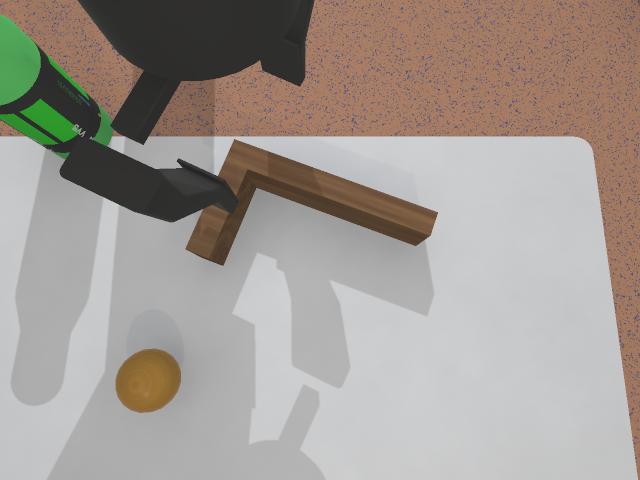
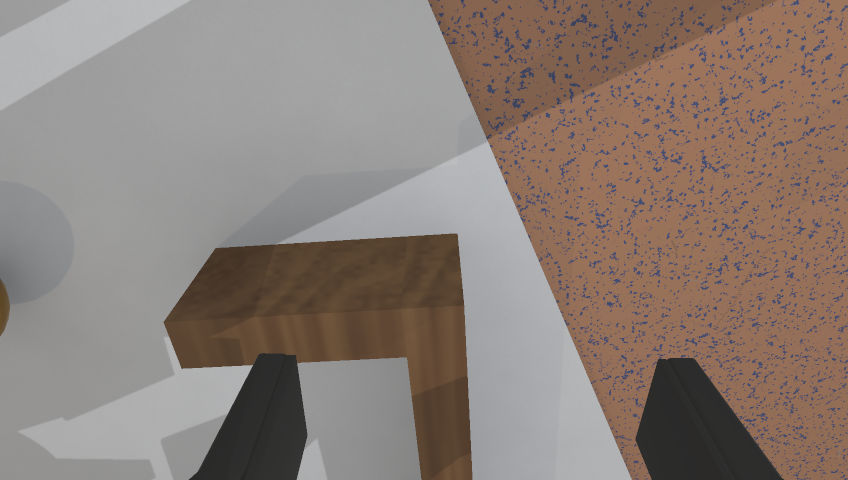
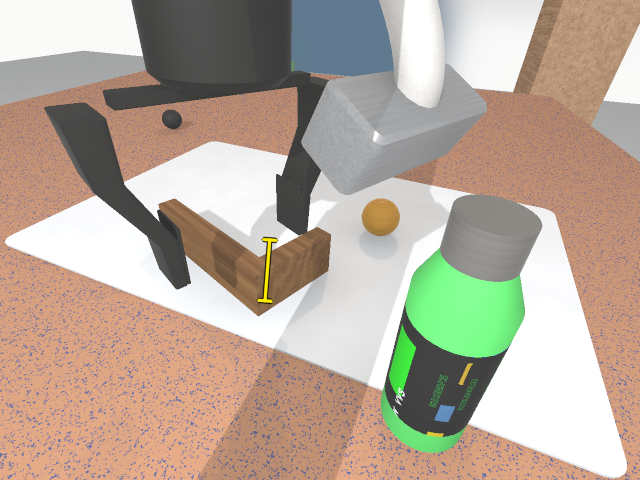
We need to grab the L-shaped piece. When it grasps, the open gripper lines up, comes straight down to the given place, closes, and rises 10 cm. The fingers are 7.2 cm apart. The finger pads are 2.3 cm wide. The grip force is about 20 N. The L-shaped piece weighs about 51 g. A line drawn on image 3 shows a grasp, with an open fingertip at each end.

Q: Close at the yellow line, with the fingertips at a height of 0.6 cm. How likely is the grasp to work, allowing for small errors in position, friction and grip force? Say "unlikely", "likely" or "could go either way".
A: unlikely
